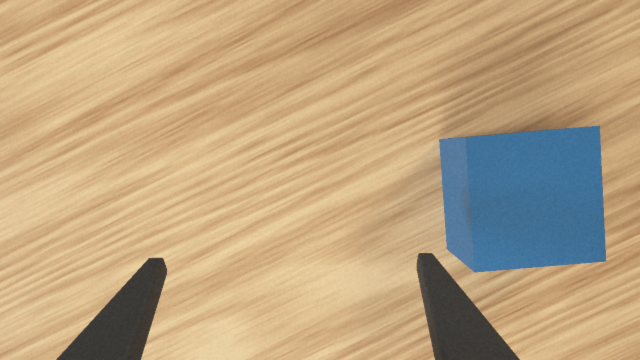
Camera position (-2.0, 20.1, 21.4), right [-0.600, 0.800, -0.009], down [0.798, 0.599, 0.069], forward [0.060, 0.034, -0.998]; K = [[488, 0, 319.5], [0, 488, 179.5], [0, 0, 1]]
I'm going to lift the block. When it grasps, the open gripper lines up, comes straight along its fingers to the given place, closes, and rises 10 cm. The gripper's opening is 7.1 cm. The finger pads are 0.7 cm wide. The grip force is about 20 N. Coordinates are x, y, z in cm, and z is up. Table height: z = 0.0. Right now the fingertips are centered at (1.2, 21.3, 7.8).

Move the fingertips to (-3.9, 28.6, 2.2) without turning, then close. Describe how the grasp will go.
It's held firmly, and lifts cleanly.

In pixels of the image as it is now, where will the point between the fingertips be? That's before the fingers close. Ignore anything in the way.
(525, 236)

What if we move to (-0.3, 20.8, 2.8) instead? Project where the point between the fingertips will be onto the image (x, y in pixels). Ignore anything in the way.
(313, 192)

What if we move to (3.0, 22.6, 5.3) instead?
(294, 309)
